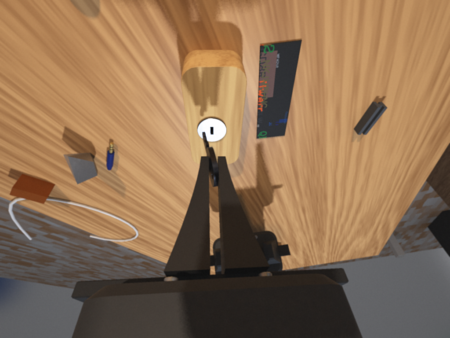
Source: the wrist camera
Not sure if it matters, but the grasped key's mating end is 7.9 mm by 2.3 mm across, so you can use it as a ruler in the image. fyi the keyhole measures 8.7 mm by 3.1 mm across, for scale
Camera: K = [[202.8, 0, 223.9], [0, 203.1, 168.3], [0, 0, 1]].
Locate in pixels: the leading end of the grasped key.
(203, 132)

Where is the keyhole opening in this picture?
(211, 130)

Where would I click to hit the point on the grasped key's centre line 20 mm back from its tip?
(208, 152)

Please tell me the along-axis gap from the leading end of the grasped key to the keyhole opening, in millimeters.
11.1

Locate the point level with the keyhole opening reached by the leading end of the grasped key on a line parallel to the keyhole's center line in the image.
(203, 123)

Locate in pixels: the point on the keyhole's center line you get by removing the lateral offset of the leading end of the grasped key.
(212, 139)

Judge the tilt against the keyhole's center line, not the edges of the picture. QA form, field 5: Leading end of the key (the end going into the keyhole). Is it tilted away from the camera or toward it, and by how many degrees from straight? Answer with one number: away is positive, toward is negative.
-5°

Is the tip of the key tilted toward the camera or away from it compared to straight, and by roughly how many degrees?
Toward the camera, 5°

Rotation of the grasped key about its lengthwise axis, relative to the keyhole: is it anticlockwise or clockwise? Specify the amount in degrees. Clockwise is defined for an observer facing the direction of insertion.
Can't tell exactly from this view: somewhere between 8 deg clockwise and 23 deg anticlockwise. I'd look again from closer, or from another side.

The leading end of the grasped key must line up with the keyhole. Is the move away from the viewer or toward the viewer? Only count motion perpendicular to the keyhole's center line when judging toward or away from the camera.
away

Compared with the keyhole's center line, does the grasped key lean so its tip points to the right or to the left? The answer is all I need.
left
